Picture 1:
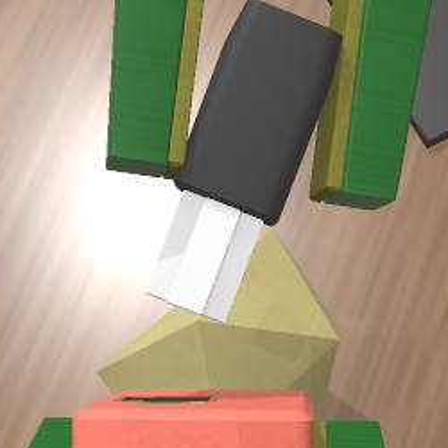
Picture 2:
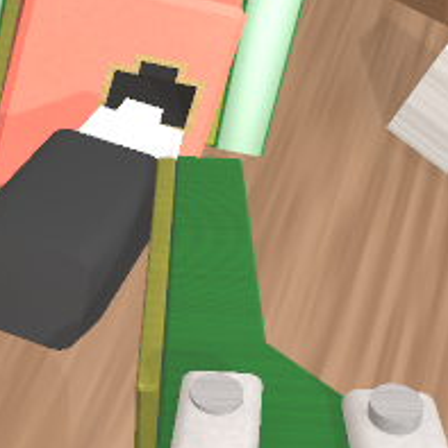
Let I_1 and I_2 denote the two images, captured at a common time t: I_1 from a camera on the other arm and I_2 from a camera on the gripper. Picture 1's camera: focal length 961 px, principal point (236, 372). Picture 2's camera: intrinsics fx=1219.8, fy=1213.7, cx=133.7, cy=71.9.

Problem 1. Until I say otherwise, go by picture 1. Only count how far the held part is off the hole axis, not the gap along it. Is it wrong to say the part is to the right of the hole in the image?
No
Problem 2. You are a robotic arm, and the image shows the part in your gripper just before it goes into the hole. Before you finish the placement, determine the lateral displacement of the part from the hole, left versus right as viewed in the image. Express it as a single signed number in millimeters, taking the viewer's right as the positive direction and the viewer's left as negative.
+2.6 mm
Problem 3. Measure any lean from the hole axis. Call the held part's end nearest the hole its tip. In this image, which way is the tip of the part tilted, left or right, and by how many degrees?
Left, 21 degrees
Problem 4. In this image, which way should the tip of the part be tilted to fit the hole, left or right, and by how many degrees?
Right, 21 degrees
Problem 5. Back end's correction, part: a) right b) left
b
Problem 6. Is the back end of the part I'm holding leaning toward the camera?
Yes.
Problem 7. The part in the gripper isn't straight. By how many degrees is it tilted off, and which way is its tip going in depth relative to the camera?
4°, tip away from the camera
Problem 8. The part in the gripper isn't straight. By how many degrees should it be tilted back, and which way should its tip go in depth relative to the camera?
4°, tip toward the camera
